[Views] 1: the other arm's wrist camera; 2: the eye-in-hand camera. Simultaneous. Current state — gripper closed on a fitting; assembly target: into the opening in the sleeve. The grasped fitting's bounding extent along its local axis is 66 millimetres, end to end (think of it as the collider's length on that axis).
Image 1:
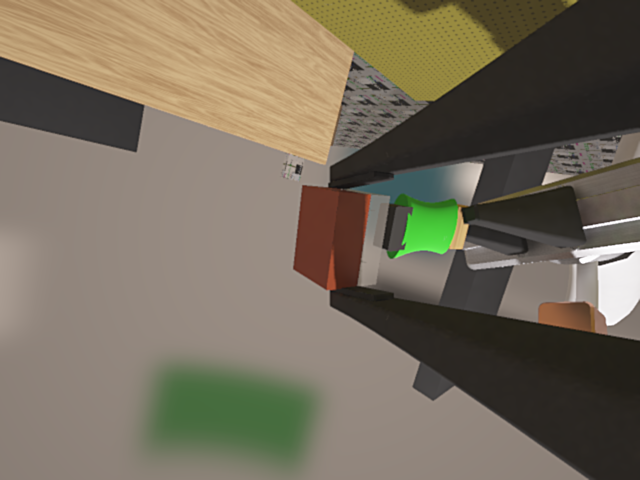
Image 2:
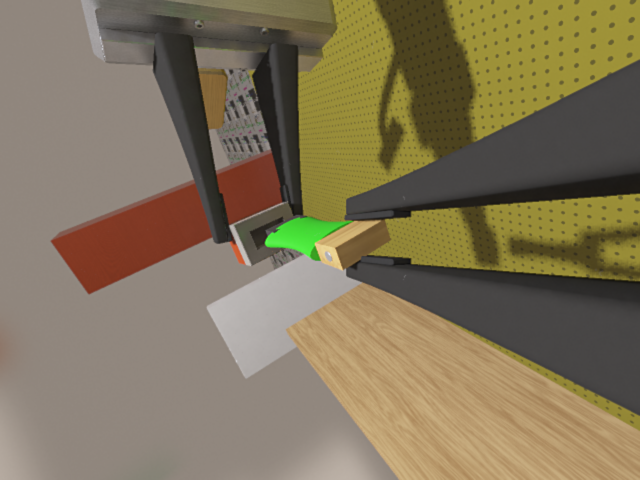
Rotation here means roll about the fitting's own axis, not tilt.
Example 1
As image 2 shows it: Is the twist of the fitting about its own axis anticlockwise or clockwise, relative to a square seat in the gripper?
Anticlockwise
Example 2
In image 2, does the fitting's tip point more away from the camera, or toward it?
Away
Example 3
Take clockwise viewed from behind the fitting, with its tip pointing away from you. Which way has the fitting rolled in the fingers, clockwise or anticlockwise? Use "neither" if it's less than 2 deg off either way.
Anticlockwise
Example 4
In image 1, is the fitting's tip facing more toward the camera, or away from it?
Toward
